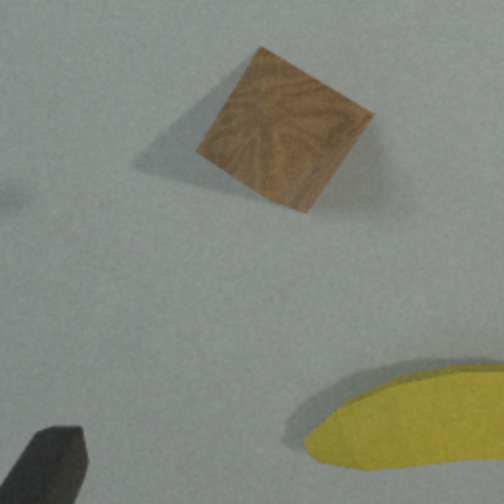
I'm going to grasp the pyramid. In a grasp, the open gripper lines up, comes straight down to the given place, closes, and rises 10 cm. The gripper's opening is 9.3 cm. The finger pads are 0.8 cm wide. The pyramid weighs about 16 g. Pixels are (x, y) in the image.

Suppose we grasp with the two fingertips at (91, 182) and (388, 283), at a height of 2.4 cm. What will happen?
The fingers miss it, and close on air.
